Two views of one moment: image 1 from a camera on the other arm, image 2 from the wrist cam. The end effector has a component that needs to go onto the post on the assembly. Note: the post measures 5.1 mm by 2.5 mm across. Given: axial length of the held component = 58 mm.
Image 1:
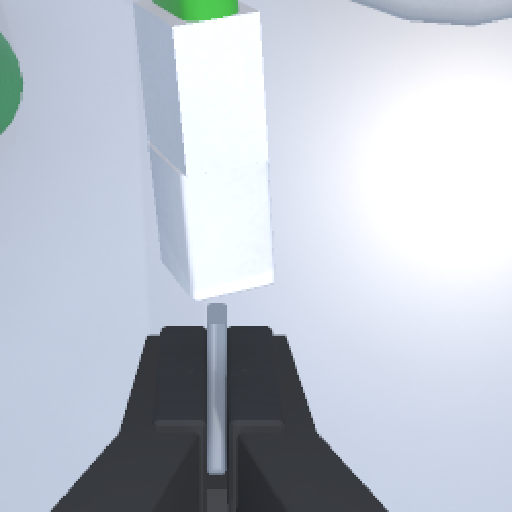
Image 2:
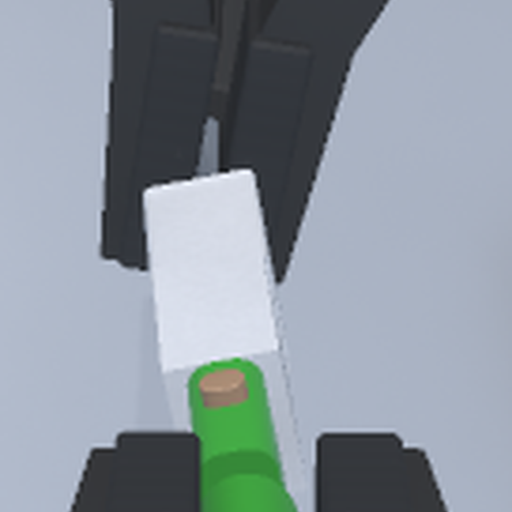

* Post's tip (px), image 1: (217, 313)
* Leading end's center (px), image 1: (217, 272)
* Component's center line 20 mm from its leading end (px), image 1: (202, 108)
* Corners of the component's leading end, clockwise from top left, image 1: (160, 261), (238, 244), (278, 284), (194, 303)
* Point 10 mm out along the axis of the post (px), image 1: (217, 242)
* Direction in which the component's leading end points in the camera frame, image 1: [0.08, 0.87, 0.49]
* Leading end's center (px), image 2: (209, 237)
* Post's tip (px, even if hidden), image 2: (202, 239)
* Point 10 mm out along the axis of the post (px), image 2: (202, 286)
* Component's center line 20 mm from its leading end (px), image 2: (226, 356)
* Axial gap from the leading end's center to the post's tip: 8.0 mm
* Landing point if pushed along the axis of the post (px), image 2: (210, 200)
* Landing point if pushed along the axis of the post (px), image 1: (217, 330)

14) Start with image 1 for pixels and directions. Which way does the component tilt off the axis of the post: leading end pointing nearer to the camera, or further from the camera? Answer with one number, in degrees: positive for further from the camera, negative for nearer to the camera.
-3

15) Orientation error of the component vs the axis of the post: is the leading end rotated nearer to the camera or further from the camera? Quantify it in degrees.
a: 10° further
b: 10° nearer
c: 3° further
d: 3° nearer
d

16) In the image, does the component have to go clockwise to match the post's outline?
Yes.

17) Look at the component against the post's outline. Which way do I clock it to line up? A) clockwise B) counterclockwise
A

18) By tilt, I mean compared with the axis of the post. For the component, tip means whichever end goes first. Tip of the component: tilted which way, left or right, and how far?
5° to the right

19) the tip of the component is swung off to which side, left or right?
right

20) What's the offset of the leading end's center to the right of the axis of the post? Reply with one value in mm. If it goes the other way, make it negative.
0.0

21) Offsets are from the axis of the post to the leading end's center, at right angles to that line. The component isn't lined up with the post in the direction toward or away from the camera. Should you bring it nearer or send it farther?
Farther

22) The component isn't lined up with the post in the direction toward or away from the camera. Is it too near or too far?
Too near
